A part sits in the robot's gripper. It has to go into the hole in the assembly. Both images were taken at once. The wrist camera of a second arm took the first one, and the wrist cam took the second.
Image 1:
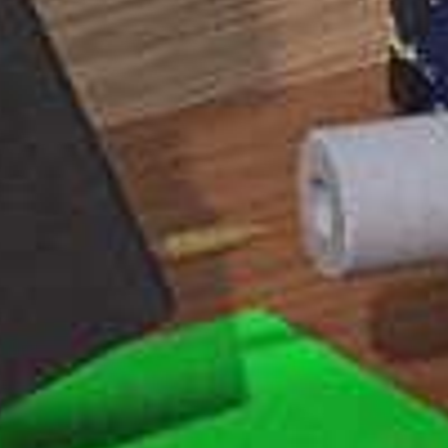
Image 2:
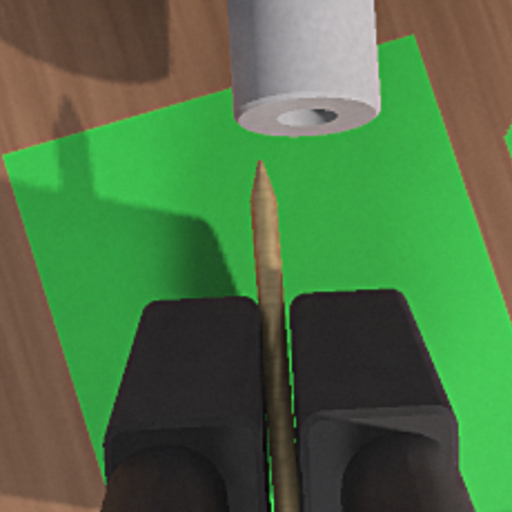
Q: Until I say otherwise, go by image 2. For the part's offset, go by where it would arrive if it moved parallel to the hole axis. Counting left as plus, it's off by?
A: 4 mm

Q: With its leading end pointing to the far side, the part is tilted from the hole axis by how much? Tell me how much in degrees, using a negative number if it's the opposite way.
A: -3

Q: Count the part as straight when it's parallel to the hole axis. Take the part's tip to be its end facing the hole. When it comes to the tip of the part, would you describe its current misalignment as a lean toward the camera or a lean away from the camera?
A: Toward

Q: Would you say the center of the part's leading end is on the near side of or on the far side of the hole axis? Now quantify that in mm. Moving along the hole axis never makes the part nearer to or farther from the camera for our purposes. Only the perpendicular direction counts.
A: 3 mm to the far side

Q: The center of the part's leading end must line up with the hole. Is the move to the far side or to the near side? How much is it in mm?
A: 3 mm to the near side

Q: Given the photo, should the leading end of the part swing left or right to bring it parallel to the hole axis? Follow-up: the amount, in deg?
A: 1 deg right
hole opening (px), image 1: [320, 206]
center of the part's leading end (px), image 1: [273, 228]
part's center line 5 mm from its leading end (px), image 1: [215, 240]
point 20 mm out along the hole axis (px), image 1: [81, 241]
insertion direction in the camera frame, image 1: [0.94, -0.12, 0.31]
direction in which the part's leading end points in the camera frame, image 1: [0.93, -0.19, 0.31]
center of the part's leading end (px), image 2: [259, 160]
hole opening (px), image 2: [307, 117]
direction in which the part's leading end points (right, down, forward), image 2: [-0.08, -1.00, 0.06]
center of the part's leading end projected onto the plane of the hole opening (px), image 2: [258, 129]
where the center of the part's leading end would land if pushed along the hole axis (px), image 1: [305, 223]
